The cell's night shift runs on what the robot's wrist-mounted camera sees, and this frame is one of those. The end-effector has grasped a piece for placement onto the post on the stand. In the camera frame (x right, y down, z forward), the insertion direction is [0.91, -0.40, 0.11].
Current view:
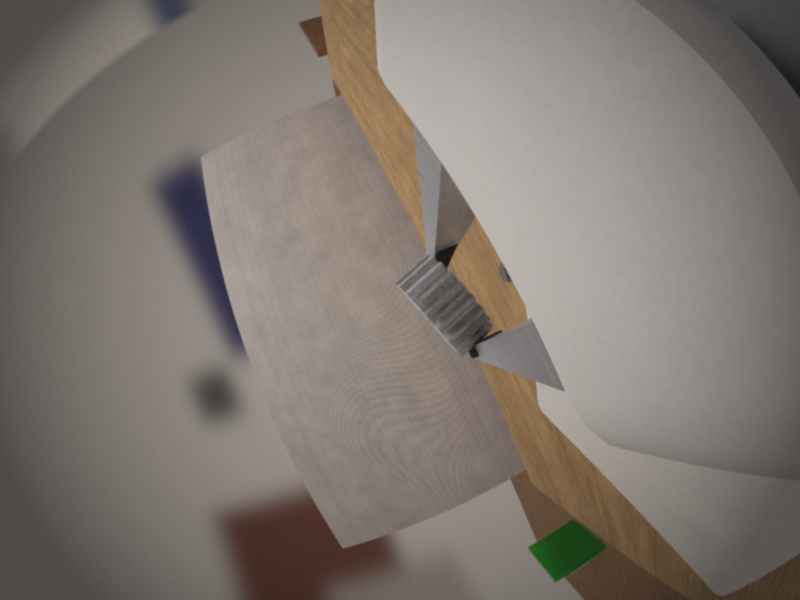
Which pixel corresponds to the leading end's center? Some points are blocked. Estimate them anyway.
(459, 292)
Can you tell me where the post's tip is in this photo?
(502, 274)
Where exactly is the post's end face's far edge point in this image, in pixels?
(499, 275)
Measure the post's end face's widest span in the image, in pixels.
15
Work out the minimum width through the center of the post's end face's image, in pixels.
6
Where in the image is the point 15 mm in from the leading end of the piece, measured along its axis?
(437, 311)
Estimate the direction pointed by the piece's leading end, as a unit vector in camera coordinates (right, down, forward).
[0.75, -0.66, 0.00]
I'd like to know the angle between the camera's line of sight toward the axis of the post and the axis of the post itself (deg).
65
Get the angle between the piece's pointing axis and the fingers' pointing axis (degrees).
100
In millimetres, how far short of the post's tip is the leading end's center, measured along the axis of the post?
26.7 mm
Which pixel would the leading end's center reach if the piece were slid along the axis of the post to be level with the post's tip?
(501, 272)
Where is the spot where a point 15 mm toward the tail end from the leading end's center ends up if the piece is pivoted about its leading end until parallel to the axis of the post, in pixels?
(433, 304)
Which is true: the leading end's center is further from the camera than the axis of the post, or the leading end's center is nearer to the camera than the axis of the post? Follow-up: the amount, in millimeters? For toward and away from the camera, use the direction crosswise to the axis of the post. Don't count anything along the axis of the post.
0.1 mm further
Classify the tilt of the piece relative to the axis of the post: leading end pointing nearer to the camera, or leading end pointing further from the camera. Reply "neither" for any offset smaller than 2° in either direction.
nearer
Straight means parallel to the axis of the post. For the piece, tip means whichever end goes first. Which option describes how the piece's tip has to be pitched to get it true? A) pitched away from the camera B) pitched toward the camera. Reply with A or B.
A
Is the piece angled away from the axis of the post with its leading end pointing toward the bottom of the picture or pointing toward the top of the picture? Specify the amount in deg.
17° up
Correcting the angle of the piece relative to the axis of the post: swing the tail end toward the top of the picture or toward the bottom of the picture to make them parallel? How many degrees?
17° up
